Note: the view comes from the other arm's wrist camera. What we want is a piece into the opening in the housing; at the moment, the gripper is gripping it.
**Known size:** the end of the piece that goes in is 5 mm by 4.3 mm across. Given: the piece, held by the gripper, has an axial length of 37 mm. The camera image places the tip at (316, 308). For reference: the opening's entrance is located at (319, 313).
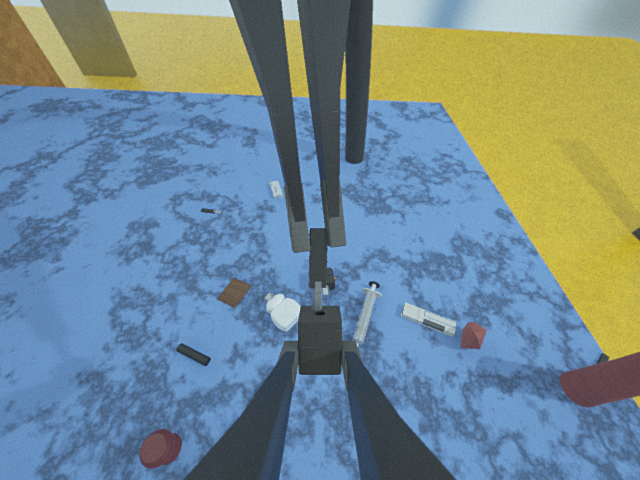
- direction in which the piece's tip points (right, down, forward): [-0.03, 0.99, 0.16]
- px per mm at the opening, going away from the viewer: 0.9
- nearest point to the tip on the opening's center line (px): (319, 308)
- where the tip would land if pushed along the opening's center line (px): (316, 313)
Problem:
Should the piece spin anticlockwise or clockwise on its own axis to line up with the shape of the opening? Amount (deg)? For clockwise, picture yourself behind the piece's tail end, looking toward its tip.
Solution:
Hard to tell from this view: somewhere between 48° clockwise and 6° clockwise. A closer look or another angle would help.
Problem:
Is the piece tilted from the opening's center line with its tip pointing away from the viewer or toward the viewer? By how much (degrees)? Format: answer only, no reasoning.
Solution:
0°
